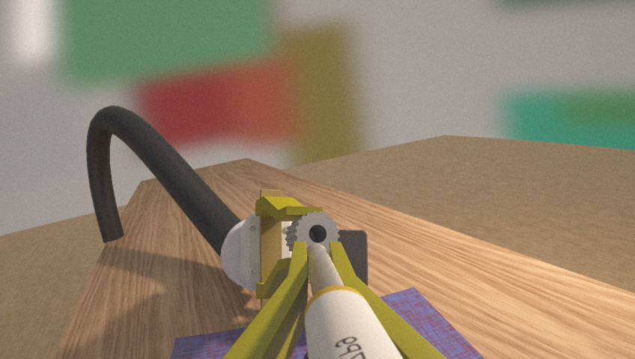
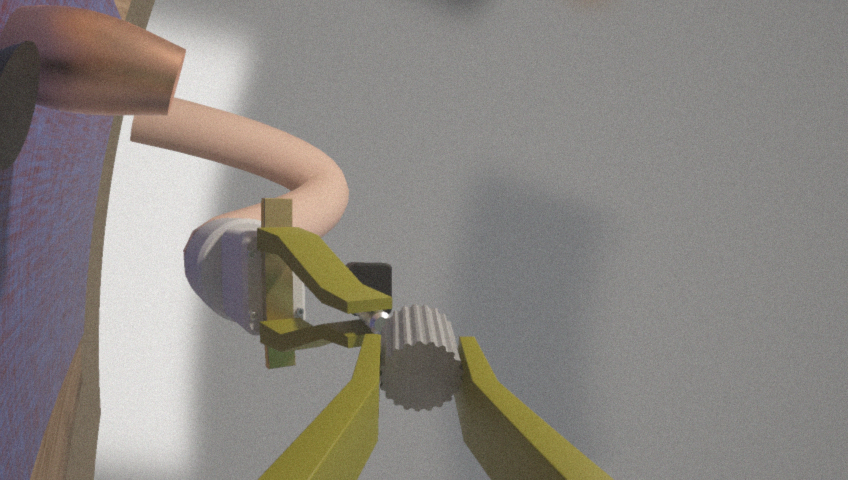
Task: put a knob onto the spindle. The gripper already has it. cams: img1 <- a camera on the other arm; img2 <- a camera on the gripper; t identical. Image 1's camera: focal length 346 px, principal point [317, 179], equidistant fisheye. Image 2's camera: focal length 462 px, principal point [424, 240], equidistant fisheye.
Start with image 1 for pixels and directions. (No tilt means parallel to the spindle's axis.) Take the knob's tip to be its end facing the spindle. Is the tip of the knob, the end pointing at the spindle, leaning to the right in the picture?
Yes
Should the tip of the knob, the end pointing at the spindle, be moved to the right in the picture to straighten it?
No
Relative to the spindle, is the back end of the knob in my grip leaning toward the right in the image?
No
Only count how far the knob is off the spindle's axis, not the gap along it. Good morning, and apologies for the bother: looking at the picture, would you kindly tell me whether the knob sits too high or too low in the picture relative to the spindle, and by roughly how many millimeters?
Too high, by 3 mm
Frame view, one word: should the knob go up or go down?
down
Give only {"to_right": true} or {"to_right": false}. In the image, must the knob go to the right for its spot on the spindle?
{"to_right": false}
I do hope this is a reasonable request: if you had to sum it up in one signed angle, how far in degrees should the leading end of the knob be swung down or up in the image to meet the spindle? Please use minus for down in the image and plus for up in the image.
-15°
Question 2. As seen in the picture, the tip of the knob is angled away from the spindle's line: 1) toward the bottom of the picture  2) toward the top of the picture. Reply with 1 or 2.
2
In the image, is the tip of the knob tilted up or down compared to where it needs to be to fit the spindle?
up
